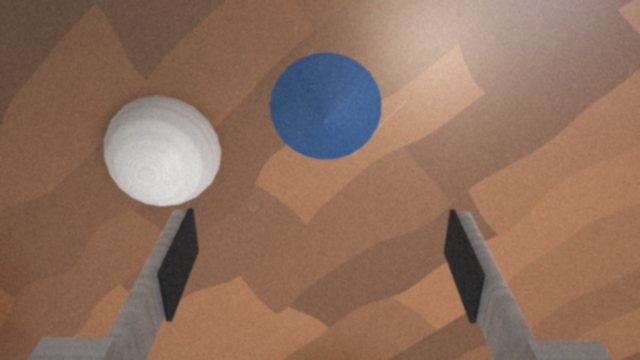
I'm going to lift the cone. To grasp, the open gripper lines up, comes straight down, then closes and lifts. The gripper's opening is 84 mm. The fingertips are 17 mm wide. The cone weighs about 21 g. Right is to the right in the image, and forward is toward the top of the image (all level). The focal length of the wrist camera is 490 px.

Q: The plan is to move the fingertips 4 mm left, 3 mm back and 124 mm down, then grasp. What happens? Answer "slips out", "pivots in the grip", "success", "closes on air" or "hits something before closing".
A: slips out
